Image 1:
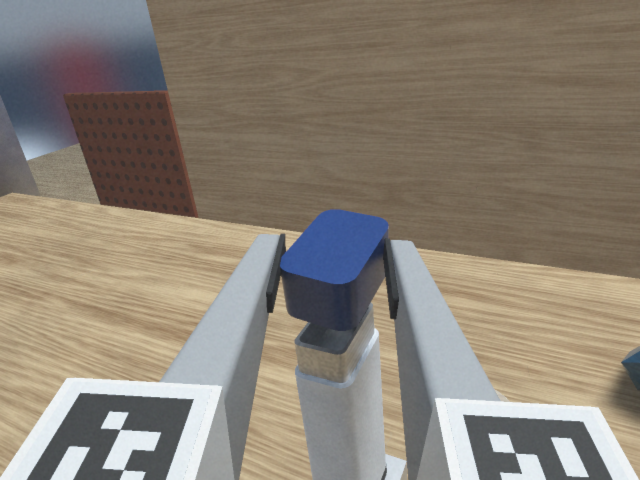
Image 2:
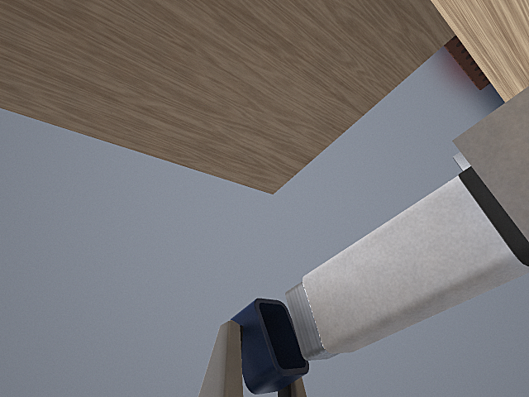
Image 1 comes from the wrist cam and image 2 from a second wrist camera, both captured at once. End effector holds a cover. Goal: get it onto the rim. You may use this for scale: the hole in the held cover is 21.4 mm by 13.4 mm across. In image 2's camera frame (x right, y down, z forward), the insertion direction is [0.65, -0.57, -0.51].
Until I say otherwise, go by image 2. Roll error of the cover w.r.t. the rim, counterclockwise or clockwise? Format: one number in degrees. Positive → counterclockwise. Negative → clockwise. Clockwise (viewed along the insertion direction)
-1
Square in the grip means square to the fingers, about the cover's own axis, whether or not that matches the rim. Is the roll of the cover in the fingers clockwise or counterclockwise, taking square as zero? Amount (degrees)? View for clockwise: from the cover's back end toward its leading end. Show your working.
Across its leading end, its midline runs from x=269, y=298 to x=296, y=374
Square in the fingers, that would run from x=279, y=302 to x=285, y=372
So it's rolled about 23° clockwise
Final answer: 23 degrees clockwise
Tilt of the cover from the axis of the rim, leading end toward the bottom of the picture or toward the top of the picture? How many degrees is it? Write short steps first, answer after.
Leading end at x=282, y=334
10 mm back along its center line: x=261, y=348
If it were straight, that would be at x=262, y=345
The difference has a component of 2.6 px toward the bottom of the picture
At about 3.23 px/mm, that's 2.6 / 3.23 = 0.8 mm
Its back end leans asin(0.8 / 10) = 5° that way, so its leading end points toward the top of the picture
Final answer: 5 degrees up
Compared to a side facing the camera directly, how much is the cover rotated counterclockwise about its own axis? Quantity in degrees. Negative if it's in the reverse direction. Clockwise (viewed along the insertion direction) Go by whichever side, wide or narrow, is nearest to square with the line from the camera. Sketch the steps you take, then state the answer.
Across its leading end, its midline runs from x=269, y=298 to x=296, y=374
Square to the camera, that would run from x=260, y=299 to x=304, y=371
So it's rolled about 21° counterclockwise
Final answer: 21
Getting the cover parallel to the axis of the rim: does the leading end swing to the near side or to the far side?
near side
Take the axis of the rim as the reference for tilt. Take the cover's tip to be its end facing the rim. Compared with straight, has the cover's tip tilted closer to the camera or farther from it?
Farther from the camera.
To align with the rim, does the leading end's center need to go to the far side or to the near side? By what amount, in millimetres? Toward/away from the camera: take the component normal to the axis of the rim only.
1.4 mm to the far side
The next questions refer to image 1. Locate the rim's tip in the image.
x=335, y=322
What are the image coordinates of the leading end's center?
x=339, y=288
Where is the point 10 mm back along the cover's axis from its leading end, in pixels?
x=336, y=253
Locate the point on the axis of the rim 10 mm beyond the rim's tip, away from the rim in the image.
x=331, y=287
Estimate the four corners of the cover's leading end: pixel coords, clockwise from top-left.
x=329, y=250, x=392, y=264, x=351, y=336, x=279, y=314
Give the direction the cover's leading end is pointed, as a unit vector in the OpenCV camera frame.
[0.07, 0.82, 0.57]
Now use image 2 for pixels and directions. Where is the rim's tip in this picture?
x=307, y=324
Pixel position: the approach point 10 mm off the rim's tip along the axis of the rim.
x=285, y=336
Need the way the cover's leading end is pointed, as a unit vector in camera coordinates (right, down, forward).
[0.67, -0.63, -0.38]
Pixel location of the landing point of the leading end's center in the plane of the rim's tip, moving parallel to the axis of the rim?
x=303, y=322
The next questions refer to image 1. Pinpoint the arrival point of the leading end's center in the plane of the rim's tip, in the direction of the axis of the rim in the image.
x=342, y=322
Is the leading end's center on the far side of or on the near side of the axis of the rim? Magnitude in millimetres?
0.3 mm to the near side
